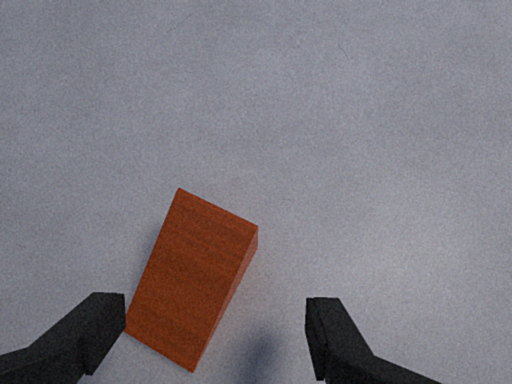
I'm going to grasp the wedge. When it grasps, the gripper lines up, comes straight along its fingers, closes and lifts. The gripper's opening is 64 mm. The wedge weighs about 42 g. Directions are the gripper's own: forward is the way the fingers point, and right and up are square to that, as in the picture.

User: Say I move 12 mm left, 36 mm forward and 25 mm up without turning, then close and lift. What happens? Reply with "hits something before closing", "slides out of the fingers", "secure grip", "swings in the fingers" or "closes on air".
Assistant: secure grip
